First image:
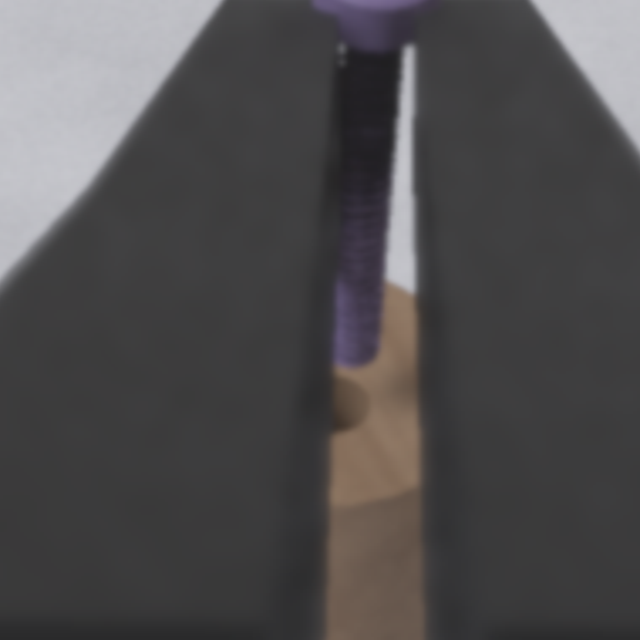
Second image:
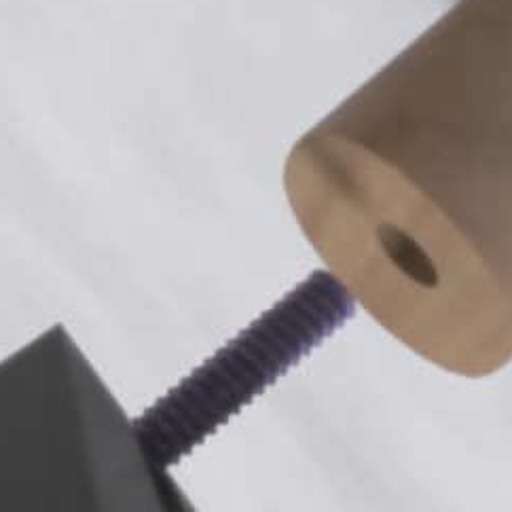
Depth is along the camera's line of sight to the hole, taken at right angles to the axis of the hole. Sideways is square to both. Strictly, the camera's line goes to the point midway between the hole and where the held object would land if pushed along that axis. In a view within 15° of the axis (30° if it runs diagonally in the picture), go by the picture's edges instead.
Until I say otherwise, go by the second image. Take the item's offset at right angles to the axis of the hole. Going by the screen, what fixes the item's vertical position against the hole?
Bring it lower

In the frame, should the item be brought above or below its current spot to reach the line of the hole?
Below

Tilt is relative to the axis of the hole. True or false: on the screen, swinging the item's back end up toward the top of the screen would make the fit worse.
True

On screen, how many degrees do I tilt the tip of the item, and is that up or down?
2°, up

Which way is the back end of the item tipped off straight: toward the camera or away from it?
The back end is tipped toward the camera.
